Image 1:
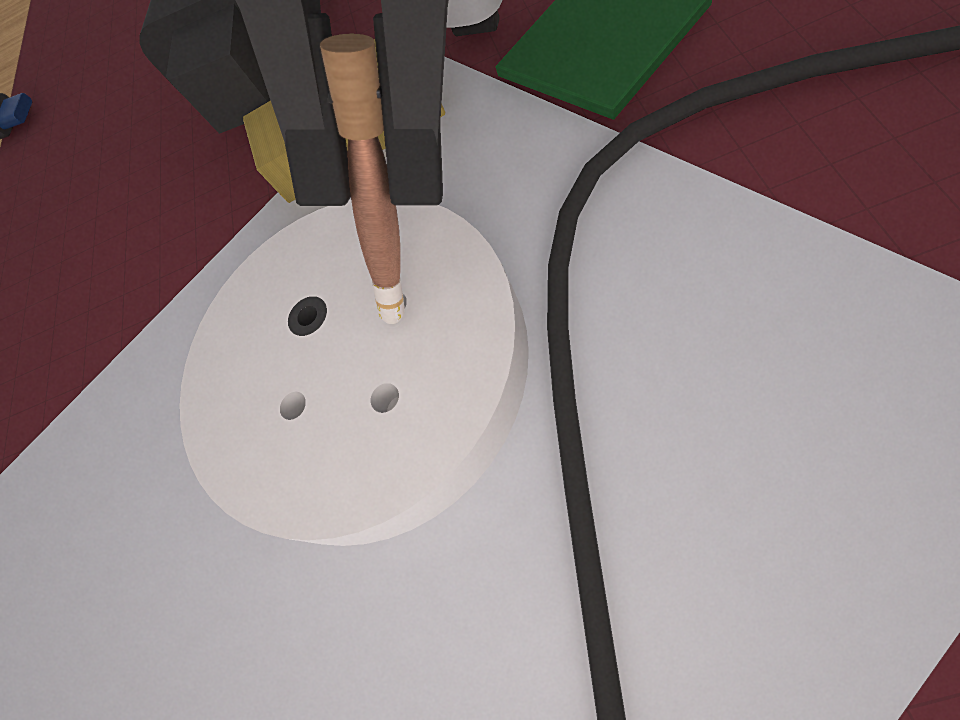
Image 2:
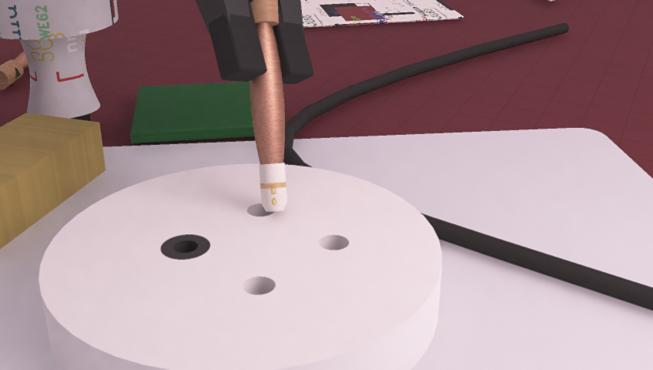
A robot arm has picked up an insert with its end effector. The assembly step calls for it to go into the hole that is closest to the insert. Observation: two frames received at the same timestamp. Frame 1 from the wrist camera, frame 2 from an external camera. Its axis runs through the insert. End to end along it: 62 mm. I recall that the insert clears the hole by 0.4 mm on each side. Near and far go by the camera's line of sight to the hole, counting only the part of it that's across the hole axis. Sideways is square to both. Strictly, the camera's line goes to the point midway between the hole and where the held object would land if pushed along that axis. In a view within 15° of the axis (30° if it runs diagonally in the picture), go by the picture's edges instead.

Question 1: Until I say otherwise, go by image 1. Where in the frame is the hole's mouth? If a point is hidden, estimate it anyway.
[393, 304]

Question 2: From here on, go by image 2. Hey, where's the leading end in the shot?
[274, 210]

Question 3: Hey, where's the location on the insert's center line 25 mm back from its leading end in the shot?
[268, 113]

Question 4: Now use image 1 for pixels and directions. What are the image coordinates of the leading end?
[392, 317]

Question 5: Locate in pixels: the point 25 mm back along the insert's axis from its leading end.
[378, 233]

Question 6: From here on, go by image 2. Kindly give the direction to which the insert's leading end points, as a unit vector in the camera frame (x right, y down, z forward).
[0.06, 1.00, 0.04]

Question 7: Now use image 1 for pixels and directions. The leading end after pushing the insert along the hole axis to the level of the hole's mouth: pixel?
[394, 319]

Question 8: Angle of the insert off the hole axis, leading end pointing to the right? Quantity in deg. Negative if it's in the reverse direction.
-24

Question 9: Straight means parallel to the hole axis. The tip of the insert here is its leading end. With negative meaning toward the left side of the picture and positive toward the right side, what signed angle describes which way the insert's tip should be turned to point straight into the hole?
+24°

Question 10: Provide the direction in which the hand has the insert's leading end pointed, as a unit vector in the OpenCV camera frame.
[0.00, 0.67, 0.74]

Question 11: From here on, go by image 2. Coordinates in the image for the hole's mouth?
[261, 209]

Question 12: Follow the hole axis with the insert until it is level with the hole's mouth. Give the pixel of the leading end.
[275, 214]

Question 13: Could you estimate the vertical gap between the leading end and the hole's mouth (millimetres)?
1.0 mm

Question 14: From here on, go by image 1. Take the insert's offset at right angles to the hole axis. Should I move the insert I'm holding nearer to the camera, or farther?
I should move it farther.

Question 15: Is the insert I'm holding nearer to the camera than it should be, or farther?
It's nearer than it should be.

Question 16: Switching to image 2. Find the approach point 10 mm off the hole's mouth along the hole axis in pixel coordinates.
[259, 175]

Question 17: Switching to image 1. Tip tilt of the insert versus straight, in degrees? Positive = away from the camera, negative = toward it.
-4°

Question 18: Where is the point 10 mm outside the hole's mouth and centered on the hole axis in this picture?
[375, 284]
